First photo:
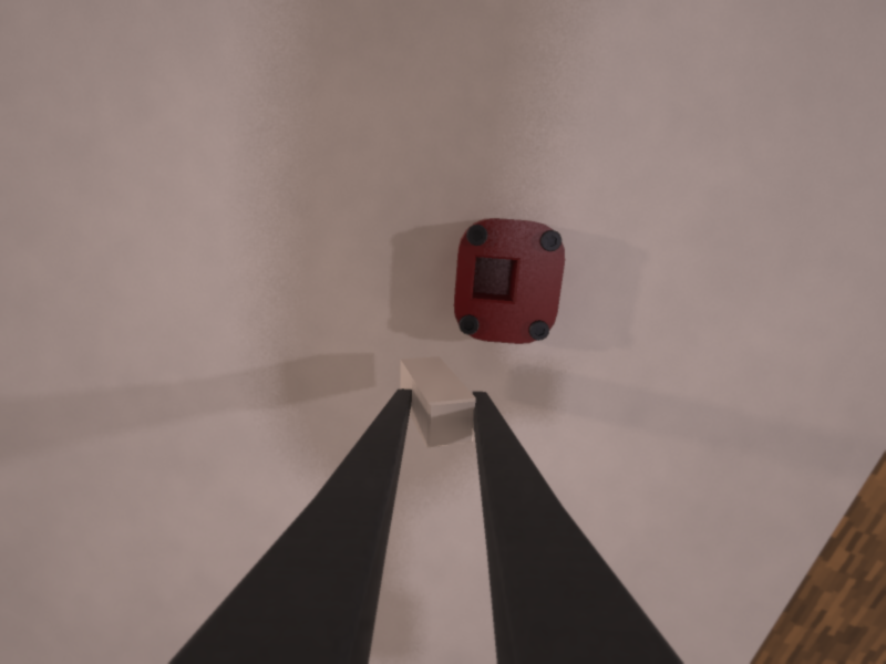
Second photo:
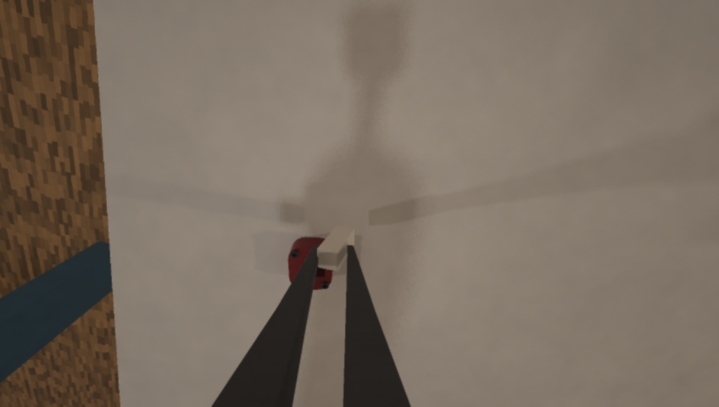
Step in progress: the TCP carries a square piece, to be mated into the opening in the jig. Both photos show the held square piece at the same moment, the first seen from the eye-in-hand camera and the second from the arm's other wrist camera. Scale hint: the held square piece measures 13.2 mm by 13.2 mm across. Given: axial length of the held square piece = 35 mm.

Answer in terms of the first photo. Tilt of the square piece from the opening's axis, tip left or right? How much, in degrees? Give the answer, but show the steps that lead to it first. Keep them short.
Tip at (419, 375)
30 mm back along its center line: (446, 415)
If it were straight, that would be at (410, 413)
The difference has a component of 35.6 px right
At about 3.63 px/mm, that's 35.6 / 3.63 = 9.8 mm
Its rear end leans asin(9.8 / 30) = 19° that way, so its tip points left
So: left, 19 degrees

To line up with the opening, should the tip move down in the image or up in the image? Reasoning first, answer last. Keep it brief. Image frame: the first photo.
Tip at (419, 375), opening at (494, 279)
Gap along the axis ≈ 2.3 mm
Pushed straight in, it lands at (419, 373)
Its miss has a component of 94.2 px down in the image
Scale that way ≈ 2.93 px/mm
Offset = 94.2 / 2.93 = 32.2 mm
So: up

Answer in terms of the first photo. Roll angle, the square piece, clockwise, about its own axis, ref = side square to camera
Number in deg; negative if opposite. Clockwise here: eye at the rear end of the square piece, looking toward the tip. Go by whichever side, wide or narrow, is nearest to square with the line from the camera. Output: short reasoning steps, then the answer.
Across its tip, its midline runs from (401, 377) to (436, 374)
Square to the camera, that would run from (404, 385) to (433, 365)
So it's rolled about 33° clockwise
So: 33

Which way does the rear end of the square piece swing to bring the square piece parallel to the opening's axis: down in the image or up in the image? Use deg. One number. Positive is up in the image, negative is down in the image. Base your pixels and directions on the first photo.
2

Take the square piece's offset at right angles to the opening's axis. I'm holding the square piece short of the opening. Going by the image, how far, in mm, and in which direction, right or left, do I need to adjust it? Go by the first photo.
24.6 mm, right

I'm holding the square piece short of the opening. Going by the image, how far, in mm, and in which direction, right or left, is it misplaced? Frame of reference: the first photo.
24.6 mm, left
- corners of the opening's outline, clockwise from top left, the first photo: (476, 257), (518, 260), (513, 301), (472, 298)
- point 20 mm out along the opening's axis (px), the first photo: (500, 290)
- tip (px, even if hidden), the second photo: (346, 234)
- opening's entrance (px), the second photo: (316, 270)
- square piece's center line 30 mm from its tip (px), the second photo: (330, 256)
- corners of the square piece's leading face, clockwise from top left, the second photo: (338, 225), (353, 228), (353, 242), (338, 240)
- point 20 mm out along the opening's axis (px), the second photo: (313, 288)
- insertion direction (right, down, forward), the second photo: [-0.02, -0.36, 0.93]
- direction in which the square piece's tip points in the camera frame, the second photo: [0.31, -0.32, 0.90]
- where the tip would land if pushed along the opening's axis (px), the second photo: (346, 232)
